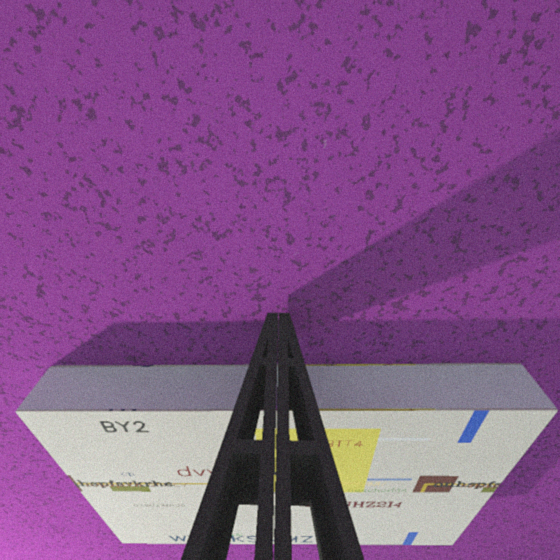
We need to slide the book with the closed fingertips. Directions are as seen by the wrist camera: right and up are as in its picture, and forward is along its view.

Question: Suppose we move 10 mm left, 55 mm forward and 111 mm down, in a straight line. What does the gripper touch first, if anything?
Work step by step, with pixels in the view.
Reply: Path of the gripper's tip: [278, 330] to [260, 514]
Height above the table: 4 mm to 20 mm
After 15 mm, a finger hits the book at [290, 411].
Answer: The book

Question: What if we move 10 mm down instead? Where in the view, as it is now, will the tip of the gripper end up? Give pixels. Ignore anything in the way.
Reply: [278, 355]

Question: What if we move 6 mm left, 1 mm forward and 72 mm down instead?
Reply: [263, 517]
